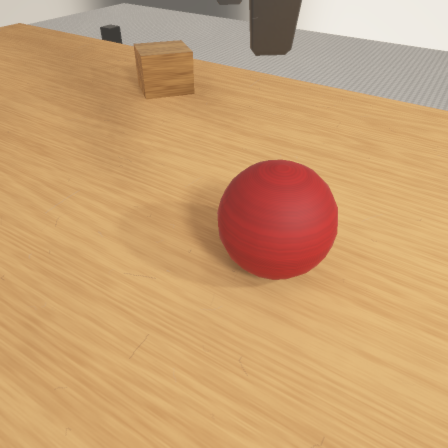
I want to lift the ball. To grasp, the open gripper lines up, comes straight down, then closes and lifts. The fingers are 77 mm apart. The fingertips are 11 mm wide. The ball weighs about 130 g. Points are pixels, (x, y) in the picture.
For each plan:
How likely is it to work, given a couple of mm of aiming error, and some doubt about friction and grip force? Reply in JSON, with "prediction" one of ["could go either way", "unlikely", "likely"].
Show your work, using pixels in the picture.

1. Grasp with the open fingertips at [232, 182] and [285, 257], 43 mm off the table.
Way in: clear.
The fingers overlap it by 30 mm from their tips.
Width at the pads: 68 mm
Once gripped, the pads press on it about 20° from head-on.
Weight: about 130 g
Center of mass: [276, 219], 14 mm horizontally from the middle of where it's gripped
The pads can hold that.
Answer: {"prediction": "likely"}
